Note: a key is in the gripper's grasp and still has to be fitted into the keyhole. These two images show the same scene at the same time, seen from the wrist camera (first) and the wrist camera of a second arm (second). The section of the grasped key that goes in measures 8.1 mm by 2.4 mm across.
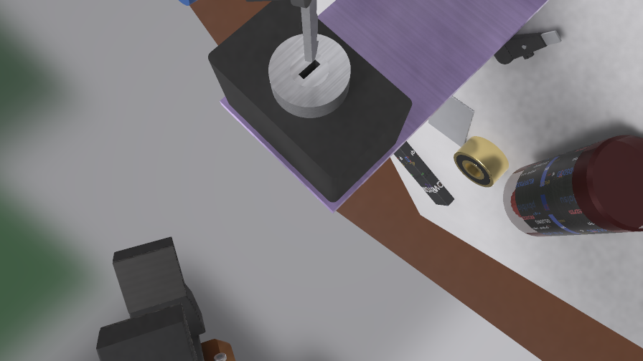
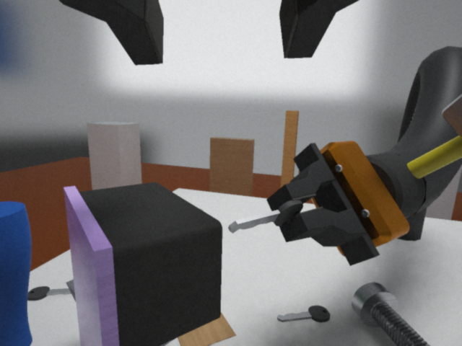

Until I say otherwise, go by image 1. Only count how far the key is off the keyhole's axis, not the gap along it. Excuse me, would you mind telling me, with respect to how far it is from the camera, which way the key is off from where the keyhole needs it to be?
Too near the camera
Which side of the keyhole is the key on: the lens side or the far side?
the lens side
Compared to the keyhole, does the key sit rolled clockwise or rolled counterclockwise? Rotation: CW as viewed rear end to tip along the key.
counterclockwise
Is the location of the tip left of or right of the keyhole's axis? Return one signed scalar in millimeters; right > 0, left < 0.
1.1
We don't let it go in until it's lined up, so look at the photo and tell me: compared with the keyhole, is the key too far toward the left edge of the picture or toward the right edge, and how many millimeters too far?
Toward the right edge, 1.1 mm
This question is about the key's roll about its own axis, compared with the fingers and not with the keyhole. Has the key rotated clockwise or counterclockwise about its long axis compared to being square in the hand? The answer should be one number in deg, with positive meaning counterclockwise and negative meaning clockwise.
-18
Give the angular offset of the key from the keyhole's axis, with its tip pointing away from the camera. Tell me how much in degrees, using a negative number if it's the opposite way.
0
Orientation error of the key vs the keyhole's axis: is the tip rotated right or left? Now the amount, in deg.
0°
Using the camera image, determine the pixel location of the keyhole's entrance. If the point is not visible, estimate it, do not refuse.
x=309, y=69
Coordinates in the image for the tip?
x=312, y=55
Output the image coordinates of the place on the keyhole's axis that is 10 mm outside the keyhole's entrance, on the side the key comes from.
x=308, y=54
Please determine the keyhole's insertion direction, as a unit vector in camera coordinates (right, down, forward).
[0.01, 0.27, 0.96]
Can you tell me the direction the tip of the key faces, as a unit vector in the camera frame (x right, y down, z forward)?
[0.01, 0.27, 0.96]
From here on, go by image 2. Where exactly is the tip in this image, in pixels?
x=229, y=228
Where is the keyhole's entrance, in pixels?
x=200, y=235
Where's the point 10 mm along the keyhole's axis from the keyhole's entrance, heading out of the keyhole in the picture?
x=216, y=231
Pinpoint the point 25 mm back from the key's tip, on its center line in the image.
x=265, y=218
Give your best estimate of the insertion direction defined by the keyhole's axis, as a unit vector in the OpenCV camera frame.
[-0.82, 0.11, -0.57]
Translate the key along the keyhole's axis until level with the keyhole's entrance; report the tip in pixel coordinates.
x=203, y=235
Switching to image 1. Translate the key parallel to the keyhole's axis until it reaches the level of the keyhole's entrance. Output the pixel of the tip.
x=313, y=78
